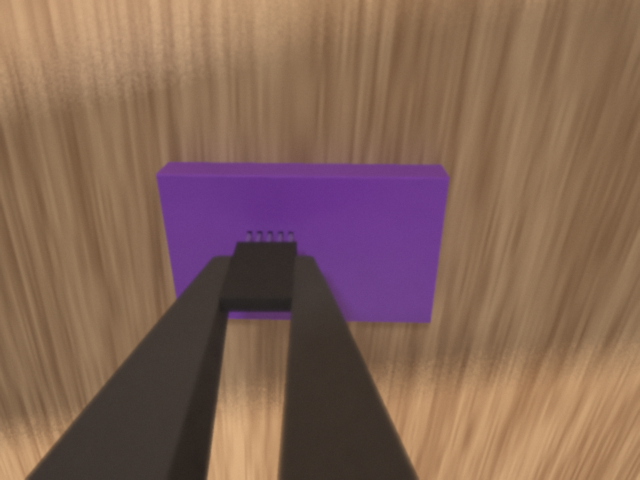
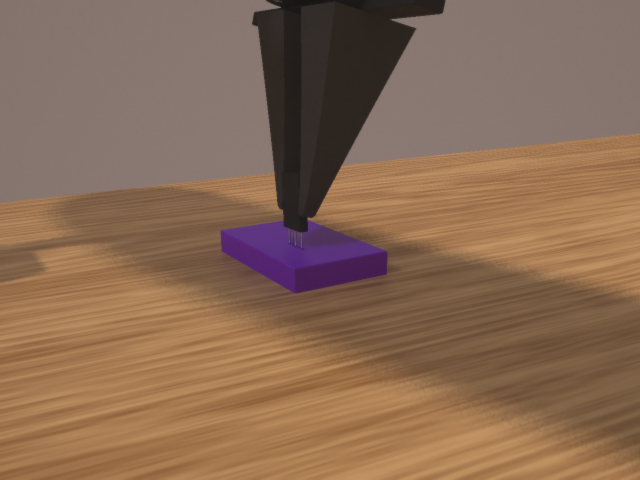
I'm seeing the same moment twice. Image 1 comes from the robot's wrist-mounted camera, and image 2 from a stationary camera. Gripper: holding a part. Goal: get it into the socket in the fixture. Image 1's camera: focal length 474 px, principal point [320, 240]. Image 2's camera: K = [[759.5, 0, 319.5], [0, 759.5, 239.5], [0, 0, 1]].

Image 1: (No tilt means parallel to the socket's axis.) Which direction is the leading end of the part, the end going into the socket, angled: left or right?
left
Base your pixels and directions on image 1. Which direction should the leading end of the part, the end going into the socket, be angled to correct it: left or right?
right
